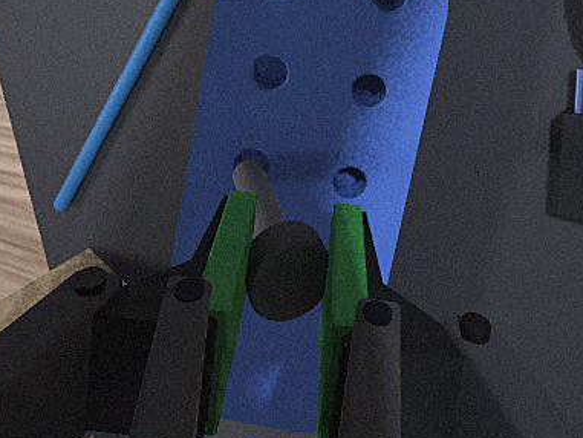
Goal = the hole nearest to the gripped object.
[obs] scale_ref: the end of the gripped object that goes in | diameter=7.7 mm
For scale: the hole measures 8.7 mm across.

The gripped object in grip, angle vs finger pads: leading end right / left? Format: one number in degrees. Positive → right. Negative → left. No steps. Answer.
-21
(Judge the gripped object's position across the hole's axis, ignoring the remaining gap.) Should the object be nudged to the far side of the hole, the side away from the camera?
No
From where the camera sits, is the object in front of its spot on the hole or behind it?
behind
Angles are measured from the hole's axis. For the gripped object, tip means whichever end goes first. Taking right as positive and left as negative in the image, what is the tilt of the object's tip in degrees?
-21°
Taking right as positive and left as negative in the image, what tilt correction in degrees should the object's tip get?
21°
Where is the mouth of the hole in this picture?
x=252, y=166
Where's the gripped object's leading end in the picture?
x=247, y=172
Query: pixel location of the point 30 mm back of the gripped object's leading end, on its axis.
x=279, y=250
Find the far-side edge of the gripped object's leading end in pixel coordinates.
x=244, y=185
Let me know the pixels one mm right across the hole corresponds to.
3.9
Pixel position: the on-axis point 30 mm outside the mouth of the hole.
x=231, y=241
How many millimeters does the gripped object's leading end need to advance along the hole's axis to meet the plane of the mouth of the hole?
1 mm
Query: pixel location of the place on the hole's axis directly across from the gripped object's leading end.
x=252, y=169
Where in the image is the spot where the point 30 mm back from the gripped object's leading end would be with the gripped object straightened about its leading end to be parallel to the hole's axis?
x=224, y=250
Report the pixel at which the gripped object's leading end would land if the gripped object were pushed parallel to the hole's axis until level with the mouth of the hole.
x=248, y=170
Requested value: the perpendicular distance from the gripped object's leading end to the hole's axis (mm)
2 mm
